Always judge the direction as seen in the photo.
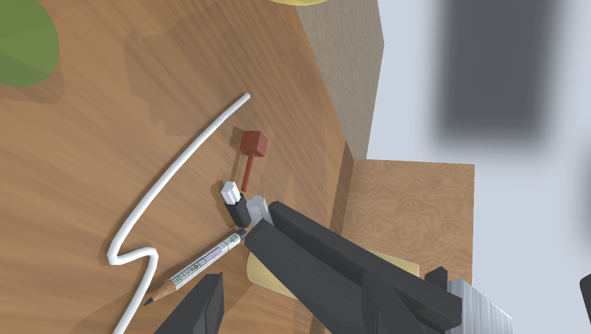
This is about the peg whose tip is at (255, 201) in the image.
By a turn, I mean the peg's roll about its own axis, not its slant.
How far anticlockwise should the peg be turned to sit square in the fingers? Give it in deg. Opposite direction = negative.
-15
